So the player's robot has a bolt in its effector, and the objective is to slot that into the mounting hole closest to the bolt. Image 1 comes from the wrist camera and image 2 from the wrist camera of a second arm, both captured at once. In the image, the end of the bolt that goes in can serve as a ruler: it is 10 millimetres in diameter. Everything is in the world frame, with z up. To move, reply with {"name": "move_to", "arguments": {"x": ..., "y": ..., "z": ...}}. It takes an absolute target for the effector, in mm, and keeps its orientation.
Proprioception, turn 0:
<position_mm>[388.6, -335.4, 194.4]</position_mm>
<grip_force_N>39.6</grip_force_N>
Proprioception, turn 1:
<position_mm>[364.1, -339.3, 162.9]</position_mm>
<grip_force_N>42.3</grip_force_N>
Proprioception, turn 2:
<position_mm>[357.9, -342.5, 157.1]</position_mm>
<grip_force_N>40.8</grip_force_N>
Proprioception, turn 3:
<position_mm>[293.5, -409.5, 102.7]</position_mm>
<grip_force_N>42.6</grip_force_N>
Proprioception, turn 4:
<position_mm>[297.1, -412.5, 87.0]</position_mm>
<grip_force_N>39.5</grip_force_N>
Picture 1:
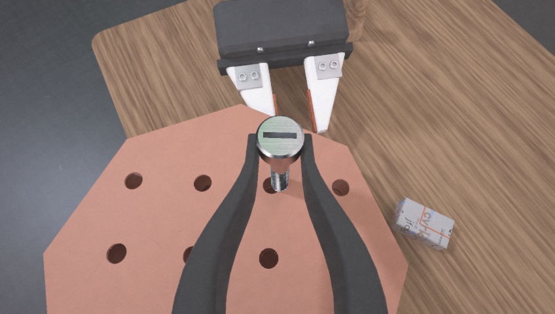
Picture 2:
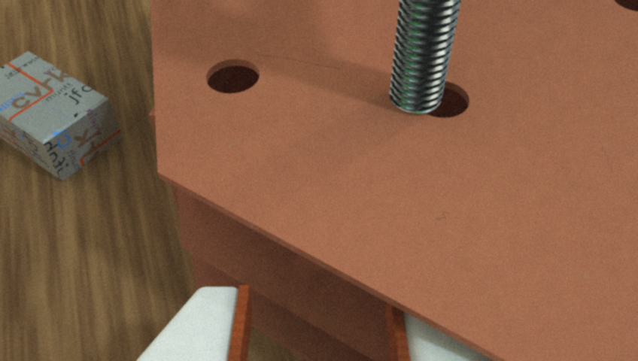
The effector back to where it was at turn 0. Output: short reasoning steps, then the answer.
Now at [297.1, -412.5, 87.0]
Move by [91.5, 77.1, 107.4]
x: 297.1 + 91.5 = 388.6
y: -412.5 + 77.1 = -335.4
z: 87.0 + 107.4 = 194.4
Final answer: {"name": "move_to", "arguments": {"x": 388.6, "y": -335.4, "z": 194.4}}
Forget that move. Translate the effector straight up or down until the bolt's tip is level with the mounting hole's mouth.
{"name": "move_to", "arguments": {"x": 297.1, "y": -412.5, "z": 86.8}}
